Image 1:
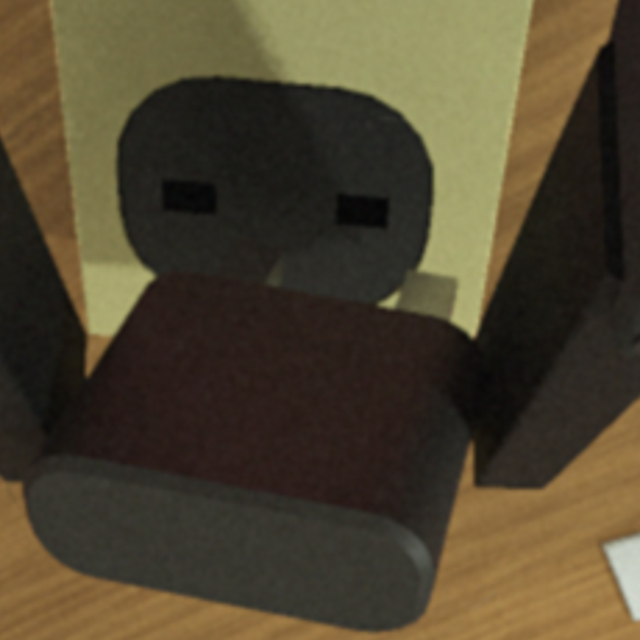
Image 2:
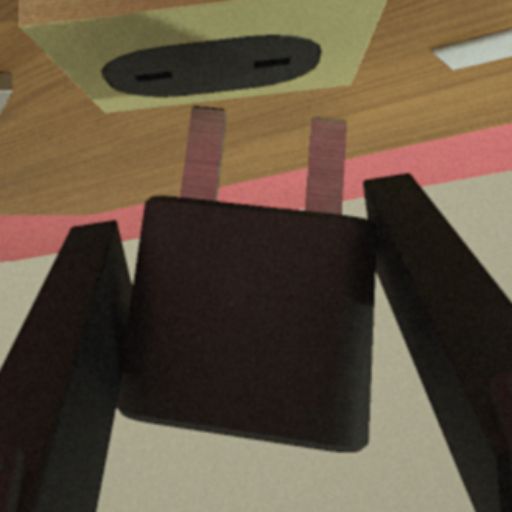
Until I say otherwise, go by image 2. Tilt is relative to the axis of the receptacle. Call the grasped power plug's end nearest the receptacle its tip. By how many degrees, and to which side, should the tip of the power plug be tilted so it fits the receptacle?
12° to the left
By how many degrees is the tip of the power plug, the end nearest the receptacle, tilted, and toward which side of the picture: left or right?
12° to the right
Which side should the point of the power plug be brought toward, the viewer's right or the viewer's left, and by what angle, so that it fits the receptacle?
The viewer's left, 12°
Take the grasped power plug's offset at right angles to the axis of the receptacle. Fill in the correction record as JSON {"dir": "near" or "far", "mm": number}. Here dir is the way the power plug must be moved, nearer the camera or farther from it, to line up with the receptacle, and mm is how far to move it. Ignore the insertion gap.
{"dir": "near", "mm": 3.0}
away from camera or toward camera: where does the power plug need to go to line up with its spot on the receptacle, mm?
toward camera, 3.0 mm
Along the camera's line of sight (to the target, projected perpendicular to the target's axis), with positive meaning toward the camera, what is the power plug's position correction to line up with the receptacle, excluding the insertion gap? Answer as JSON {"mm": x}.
{"mm": 3.0}
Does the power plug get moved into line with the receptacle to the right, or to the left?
left
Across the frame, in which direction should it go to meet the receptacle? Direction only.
left
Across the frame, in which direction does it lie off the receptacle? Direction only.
right
